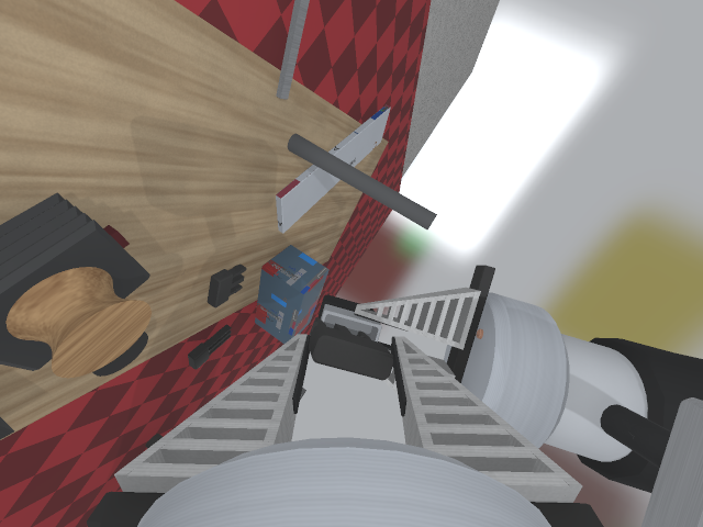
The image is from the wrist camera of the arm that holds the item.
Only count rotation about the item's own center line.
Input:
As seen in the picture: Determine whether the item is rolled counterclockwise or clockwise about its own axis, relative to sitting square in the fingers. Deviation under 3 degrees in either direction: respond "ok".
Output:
clockwise
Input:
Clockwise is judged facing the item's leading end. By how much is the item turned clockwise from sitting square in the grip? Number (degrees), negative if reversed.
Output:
-20
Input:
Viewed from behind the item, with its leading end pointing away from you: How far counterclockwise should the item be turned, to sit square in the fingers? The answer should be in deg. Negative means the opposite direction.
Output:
20
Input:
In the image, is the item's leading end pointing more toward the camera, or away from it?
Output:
away
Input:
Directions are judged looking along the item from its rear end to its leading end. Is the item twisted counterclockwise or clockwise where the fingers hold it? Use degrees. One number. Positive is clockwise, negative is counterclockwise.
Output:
20
